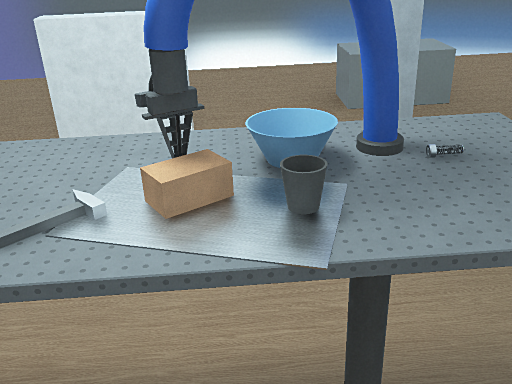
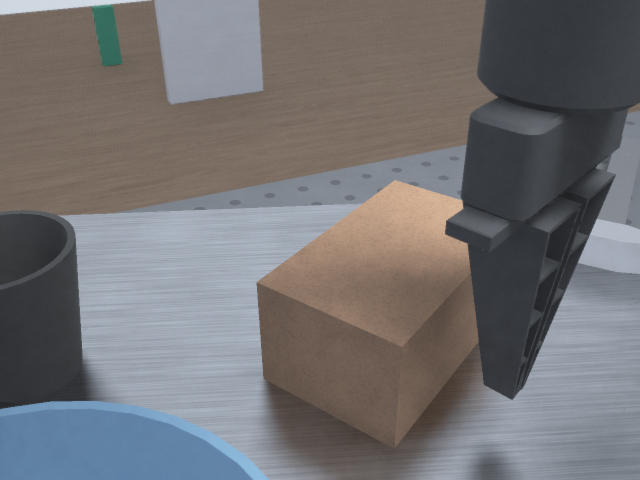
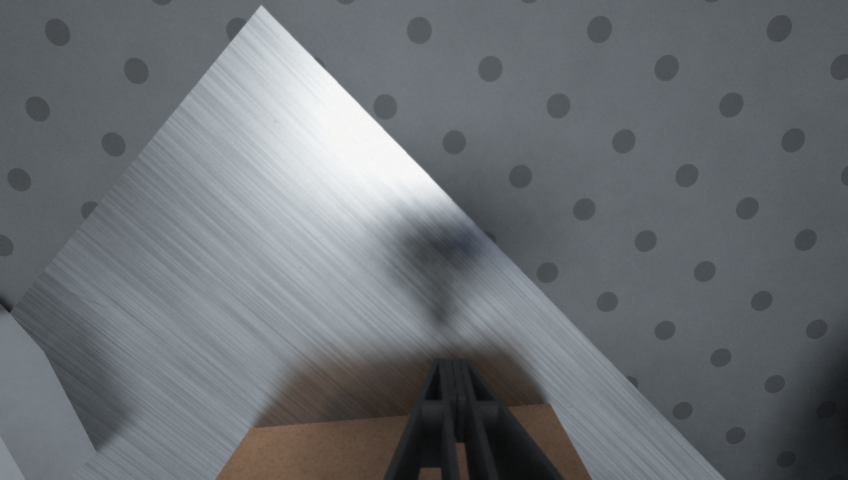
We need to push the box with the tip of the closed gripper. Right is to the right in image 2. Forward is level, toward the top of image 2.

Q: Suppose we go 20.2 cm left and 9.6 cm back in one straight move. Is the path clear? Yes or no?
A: No
